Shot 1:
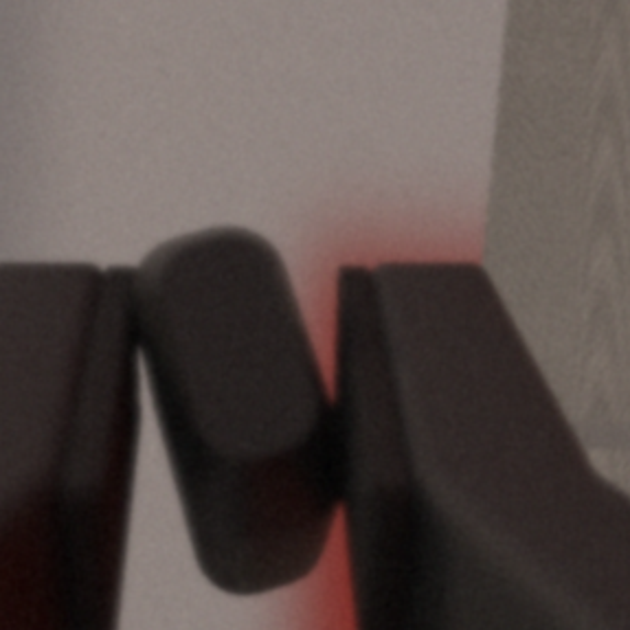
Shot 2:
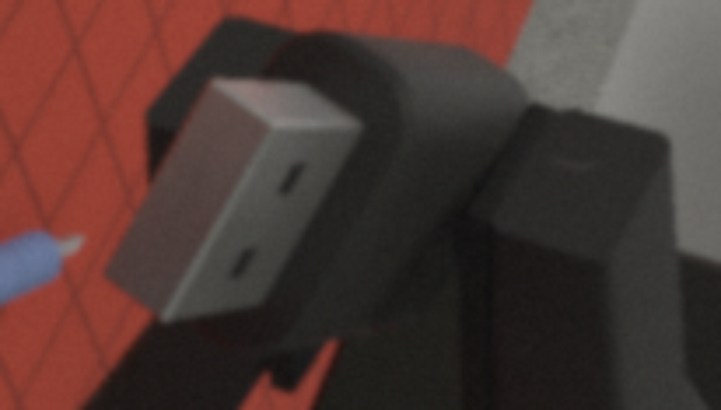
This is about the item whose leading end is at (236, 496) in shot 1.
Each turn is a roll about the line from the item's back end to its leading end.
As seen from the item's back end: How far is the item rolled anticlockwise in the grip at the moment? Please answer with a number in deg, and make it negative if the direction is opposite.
17
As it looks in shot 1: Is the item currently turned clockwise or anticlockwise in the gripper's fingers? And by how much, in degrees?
anticlockwise, 17°
